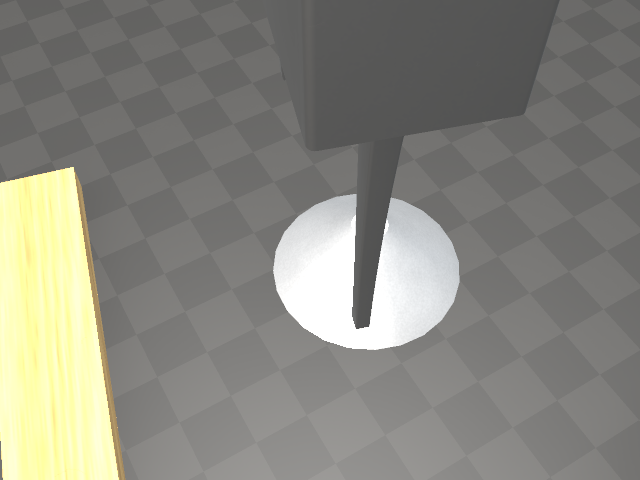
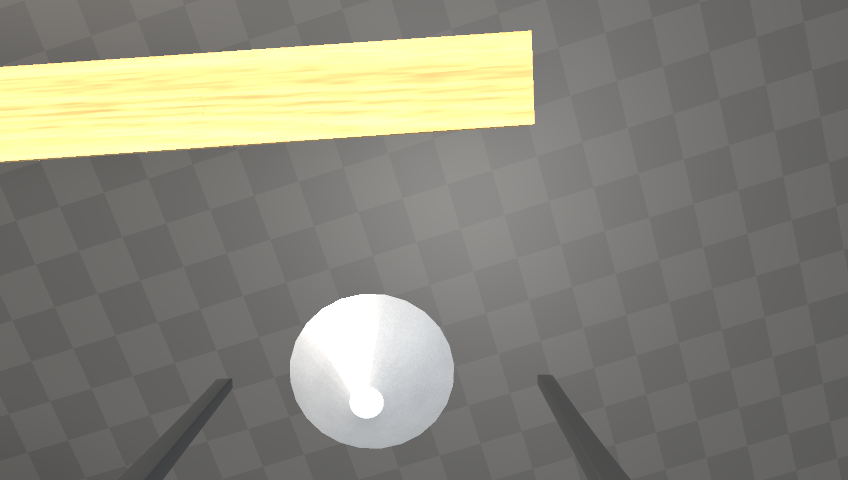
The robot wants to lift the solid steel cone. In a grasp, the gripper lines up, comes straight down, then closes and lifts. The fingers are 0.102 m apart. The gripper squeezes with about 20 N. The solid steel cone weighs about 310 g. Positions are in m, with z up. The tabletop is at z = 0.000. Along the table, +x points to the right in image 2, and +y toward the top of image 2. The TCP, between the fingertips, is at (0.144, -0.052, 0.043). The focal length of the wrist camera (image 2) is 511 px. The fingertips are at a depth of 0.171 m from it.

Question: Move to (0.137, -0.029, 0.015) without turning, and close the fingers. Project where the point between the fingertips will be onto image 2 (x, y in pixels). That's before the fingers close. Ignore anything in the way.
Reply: (370, 293)

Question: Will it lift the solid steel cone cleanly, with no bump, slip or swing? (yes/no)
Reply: no

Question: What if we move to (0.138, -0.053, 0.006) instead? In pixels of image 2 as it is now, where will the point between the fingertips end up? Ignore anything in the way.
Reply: (377, 343)

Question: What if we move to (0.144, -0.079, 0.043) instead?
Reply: (386, 455)

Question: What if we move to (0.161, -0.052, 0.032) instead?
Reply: (436, 368)

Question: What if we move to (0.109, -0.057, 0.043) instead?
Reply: (281, 397)

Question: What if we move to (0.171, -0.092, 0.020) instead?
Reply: (460, 452)

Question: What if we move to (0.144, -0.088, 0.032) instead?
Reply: (388, 461)

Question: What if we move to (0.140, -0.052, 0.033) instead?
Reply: (378, 369)
